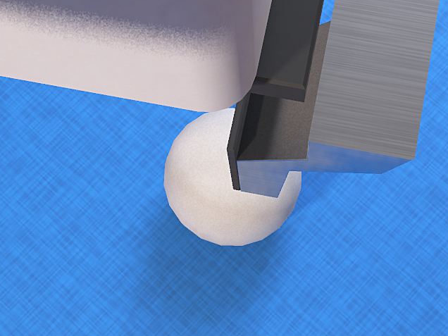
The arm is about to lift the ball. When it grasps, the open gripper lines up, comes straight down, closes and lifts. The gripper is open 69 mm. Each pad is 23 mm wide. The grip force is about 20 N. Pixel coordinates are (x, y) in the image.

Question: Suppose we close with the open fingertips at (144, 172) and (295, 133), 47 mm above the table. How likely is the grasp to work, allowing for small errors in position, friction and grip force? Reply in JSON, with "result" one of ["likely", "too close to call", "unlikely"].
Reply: {"result": "too close to call"}
